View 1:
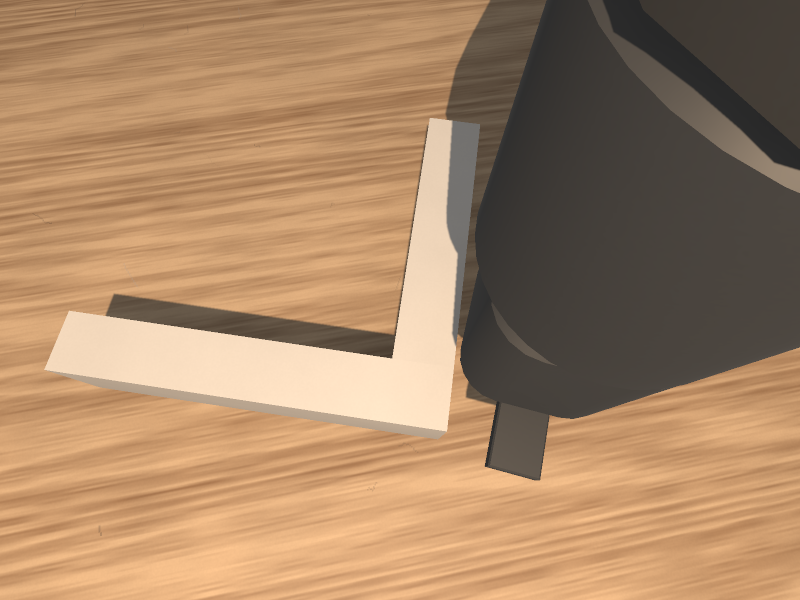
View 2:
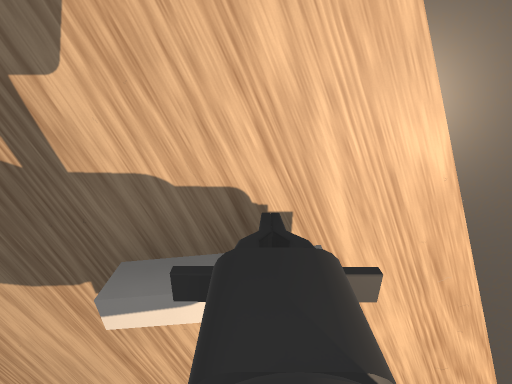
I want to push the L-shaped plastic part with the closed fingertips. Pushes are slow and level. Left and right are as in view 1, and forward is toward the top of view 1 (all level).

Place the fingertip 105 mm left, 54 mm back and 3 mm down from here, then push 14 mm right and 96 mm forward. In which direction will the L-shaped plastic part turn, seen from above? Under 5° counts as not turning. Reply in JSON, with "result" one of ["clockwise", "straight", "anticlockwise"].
{"result": "clockwise"}
